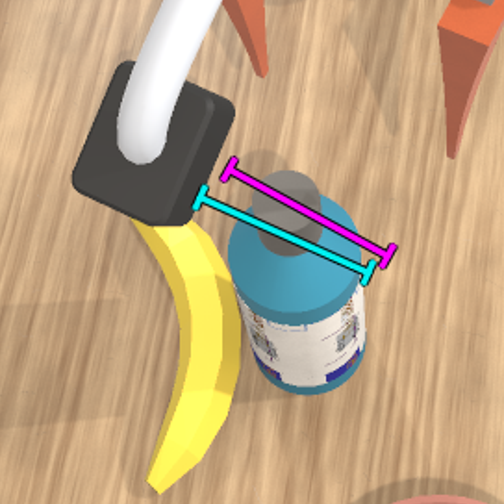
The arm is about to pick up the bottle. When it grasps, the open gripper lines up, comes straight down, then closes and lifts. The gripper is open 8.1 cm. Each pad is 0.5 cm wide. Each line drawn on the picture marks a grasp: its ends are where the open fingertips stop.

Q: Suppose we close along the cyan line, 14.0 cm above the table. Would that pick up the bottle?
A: Yes.
